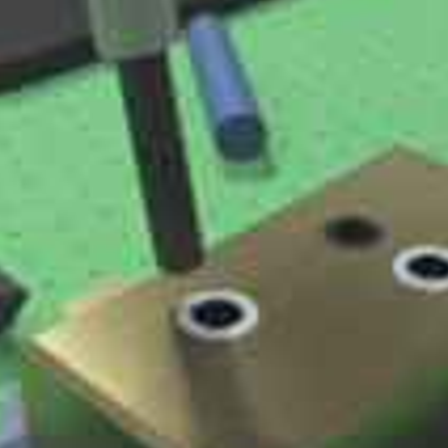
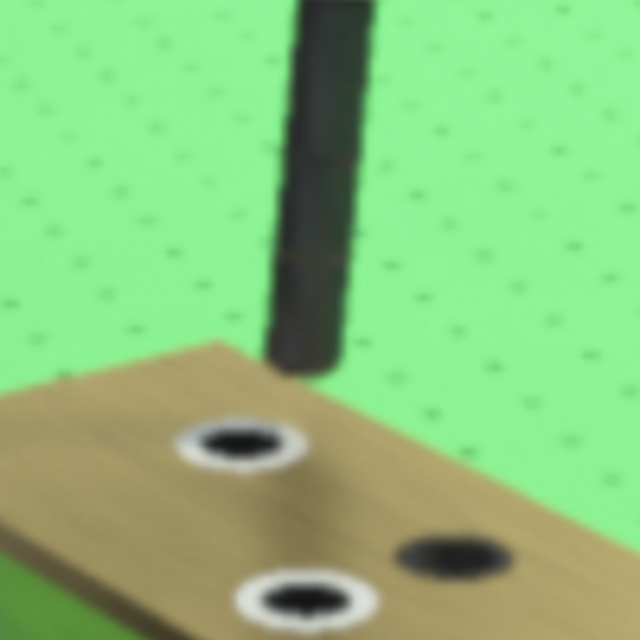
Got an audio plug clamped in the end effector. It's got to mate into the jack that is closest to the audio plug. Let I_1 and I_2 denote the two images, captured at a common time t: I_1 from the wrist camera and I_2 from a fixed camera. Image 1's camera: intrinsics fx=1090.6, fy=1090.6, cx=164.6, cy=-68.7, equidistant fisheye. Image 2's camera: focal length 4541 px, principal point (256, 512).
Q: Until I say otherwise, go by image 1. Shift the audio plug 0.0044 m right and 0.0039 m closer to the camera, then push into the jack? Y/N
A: No. Tilt the audio plug's upper end 9° right and 3° closer to the camera, pivoting on its tip. Then make that move, and push it straight in.
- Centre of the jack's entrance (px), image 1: (217, 314)
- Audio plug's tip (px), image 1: (182, 267)
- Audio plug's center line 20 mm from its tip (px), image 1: (153, 122)
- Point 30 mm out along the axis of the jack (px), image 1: (219, 95)
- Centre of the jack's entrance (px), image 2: (241, 444)
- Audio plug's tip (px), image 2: (301, 373)
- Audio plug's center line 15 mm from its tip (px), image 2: (319, 180)
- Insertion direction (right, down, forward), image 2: [-0.01, 0.92, 0.39]
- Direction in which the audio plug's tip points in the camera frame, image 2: [-0.09, 0.97, 0.25]
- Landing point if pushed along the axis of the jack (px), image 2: (300, 426)
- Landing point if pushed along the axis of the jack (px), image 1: (182, 296)
